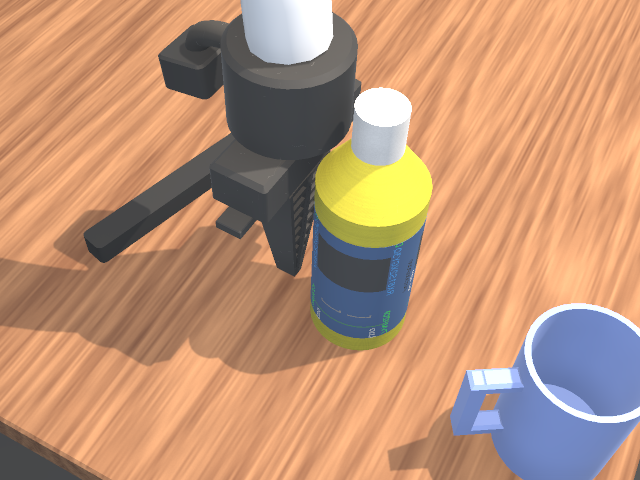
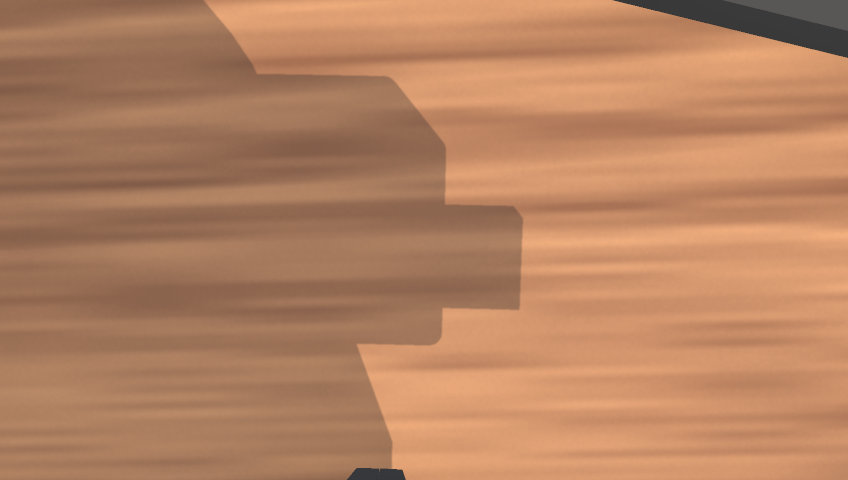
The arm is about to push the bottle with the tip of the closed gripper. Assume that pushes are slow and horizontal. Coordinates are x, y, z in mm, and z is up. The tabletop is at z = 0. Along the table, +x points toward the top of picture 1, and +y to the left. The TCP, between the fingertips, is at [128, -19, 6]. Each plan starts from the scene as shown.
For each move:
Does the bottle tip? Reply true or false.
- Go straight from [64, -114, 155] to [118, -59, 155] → true
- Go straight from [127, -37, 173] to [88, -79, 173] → true
